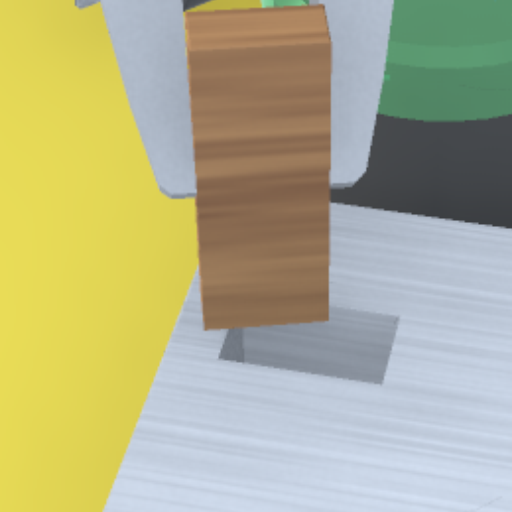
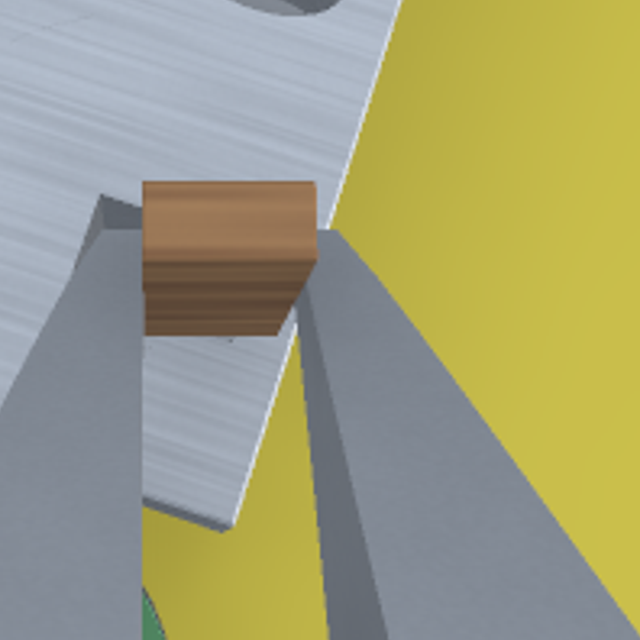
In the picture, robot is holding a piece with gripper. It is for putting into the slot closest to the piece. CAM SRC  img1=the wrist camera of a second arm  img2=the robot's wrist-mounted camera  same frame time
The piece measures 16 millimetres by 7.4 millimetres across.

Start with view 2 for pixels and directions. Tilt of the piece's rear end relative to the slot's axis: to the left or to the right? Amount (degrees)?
0°
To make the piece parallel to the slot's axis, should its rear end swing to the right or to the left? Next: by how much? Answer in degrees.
0°
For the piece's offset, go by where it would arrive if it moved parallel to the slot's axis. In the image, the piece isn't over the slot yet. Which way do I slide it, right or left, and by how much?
Left, 5.5 mm
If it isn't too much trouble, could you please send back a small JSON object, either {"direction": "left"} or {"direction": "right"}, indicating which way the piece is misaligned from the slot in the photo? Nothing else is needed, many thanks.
{"direction": "right"}
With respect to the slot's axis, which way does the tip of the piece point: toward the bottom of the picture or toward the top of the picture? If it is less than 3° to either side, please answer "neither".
neither
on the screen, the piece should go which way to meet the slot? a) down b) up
b
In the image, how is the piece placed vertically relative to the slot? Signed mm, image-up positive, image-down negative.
-4.9 mm
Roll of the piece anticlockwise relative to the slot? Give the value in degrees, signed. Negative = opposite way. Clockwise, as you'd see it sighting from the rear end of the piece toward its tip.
+19
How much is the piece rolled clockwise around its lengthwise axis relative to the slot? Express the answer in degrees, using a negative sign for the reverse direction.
-19
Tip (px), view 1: (264, 307)
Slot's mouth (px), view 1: (310, 337)
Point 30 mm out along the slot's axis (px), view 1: (310, 155)
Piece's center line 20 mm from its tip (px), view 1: (261, 188)
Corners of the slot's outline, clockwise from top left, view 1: (241, 292), (400, 316), (382, 384), (217, 358)
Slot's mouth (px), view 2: (164, 267)
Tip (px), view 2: (210, 305)
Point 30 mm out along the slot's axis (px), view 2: (167, 208)
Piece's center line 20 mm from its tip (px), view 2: (217, 272)
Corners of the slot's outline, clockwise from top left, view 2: (100, 193), (263, 247), (231, 343), (66, 288)
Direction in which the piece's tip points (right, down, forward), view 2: [0.00, 0.22, 0.98]
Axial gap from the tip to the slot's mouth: 1.2 mm
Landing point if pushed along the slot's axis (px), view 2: (210, 307)
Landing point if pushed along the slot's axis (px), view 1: (264, 314)
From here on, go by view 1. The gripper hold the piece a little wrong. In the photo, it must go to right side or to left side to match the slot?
Right side
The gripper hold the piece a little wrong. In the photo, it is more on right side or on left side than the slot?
Left side
